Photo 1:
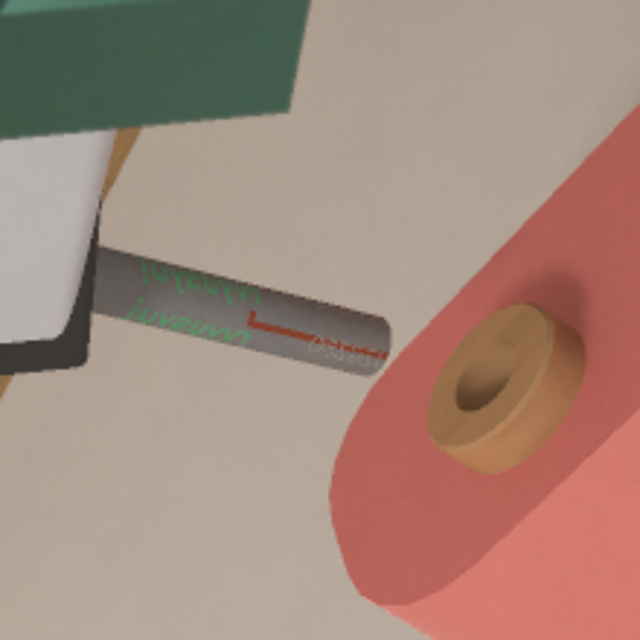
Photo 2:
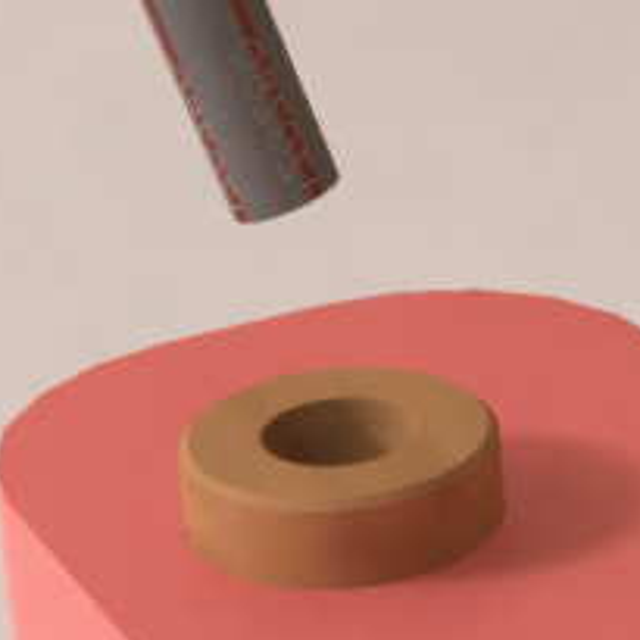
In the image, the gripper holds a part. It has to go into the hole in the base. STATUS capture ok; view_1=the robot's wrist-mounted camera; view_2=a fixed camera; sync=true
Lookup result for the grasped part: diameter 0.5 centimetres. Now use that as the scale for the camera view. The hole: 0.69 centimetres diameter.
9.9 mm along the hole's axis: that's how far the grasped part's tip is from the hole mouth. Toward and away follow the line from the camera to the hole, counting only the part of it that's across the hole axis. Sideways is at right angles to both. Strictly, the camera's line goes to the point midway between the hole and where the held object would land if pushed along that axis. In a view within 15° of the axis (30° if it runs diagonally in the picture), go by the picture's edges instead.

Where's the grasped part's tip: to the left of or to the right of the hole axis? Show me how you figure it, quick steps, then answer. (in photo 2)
Tip at (286, 197), hole at (338, 431)
Gap along the axis ≈ 9.9 mm
Pushed straight in, it lands at (305, 404)
Its miss has a component of 30.0 px to the left
Scale that way ≈ 22.79 px/mm
Offset = 30.0 / 22.79 = 1.3 mm
Final answer: left

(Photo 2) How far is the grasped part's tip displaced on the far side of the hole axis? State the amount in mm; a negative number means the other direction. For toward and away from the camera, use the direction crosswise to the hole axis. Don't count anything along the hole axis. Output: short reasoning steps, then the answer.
Photo 2: tip at (286, 197), hole at (338, 431)
Photo 1: tip at (372, 346), hole at (485, 375)
Let g be the gap along the axis, d the offset away from photo 2's camera, and s the offset to the right in photo 2
s ≈ -1.3 mm
In photo 2 it looks 10.2 mm out along the axis: 0.9 g + 0.43 d = 10.2
In photo 1 it looks 3.2 mm across the axis (down is positive): 0.8 d - 0.6 s = 3.2
Solving: g = 9.9 mm, d = 3.0 mm
Final answer: +3.0

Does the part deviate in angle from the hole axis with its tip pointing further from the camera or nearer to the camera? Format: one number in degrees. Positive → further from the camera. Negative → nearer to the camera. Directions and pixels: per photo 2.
-7

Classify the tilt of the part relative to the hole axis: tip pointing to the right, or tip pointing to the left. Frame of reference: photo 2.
right
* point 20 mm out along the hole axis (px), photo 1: (306, 251)
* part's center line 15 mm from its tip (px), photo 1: (221, 309)
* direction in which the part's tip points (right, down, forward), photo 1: [0.87, 0.10, 0.48]
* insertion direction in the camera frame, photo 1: [0.80, 0.42, 0.42]
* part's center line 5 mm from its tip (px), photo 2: (242, 92)
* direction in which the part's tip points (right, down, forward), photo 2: [0.38, 0.83, 0.40]
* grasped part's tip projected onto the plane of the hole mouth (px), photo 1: (458, 405)

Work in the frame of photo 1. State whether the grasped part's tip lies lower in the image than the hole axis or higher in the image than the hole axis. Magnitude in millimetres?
3.2 mm lower

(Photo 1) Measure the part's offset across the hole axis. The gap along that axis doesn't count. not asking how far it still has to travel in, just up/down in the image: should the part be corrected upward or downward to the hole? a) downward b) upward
b
